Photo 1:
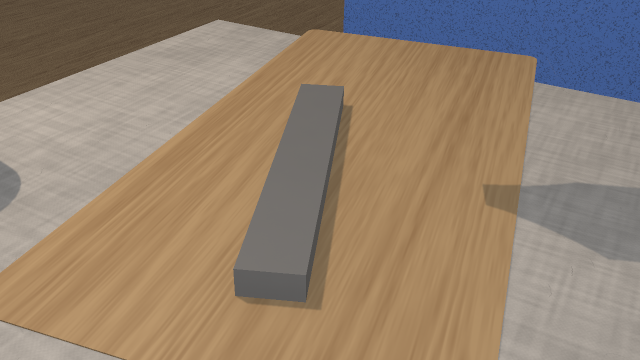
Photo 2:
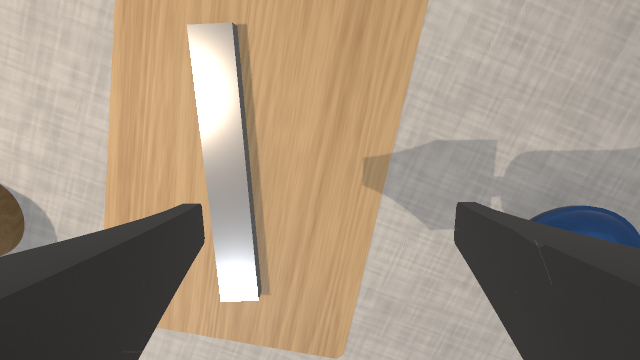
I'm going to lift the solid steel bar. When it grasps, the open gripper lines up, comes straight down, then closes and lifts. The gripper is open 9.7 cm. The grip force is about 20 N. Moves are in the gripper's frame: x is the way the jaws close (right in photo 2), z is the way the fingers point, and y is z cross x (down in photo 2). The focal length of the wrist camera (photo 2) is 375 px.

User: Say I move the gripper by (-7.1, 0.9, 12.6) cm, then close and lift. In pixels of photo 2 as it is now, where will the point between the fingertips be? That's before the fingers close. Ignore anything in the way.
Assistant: (230, 171)

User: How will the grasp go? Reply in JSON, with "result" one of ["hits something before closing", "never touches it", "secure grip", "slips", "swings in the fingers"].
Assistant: {"result": "secure grip"}
